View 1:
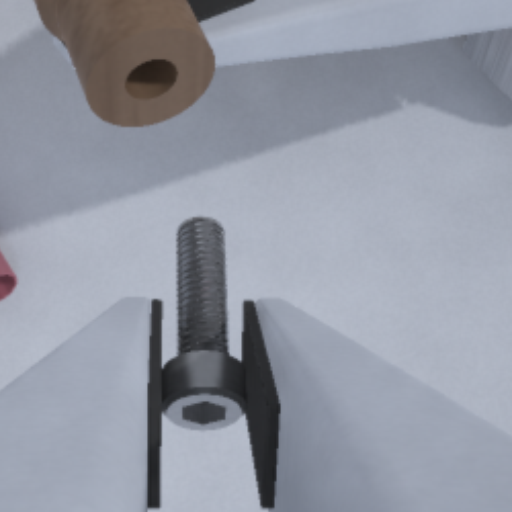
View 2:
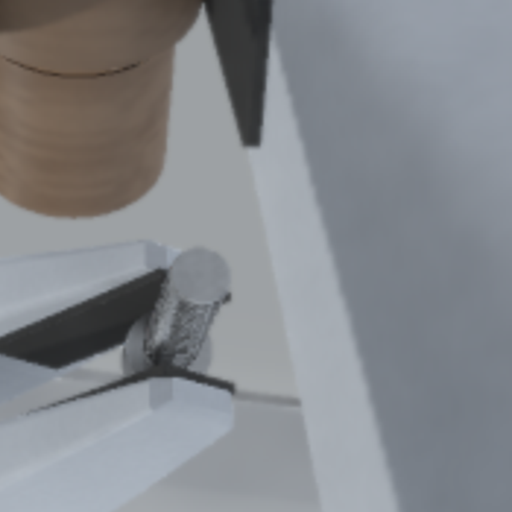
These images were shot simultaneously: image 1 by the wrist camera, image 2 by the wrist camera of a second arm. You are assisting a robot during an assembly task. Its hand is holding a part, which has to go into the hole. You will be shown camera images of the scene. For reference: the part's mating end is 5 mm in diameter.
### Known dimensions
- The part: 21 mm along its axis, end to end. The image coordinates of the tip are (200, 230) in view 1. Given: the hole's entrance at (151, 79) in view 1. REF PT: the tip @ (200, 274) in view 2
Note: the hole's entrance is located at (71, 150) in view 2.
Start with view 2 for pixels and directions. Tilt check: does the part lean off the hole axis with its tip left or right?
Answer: Right

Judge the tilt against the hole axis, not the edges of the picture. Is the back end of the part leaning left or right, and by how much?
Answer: Left, 5°

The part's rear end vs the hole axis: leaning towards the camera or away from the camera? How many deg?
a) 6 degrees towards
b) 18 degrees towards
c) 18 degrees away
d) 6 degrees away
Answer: c

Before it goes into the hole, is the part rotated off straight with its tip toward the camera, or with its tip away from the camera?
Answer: It's rotated with its tip toward the camera.

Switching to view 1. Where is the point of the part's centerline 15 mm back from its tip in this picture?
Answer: (203, 355)

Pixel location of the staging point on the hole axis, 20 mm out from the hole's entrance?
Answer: (219, 232)

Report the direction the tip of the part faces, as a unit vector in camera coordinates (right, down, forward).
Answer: [0.01, -0.85, 0.53]

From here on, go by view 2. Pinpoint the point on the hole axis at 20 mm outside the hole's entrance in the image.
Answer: (65, 325)

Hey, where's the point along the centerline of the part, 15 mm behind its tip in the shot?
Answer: (172, 341)

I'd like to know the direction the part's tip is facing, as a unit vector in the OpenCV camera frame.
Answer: [0.06, -0.58, -0.82]

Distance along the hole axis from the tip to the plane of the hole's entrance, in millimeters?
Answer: 12.3 mm

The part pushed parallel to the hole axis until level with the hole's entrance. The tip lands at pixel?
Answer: (215, 162)

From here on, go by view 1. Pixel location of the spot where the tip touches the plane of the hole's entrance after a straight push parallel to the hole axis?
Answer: (163, 144)
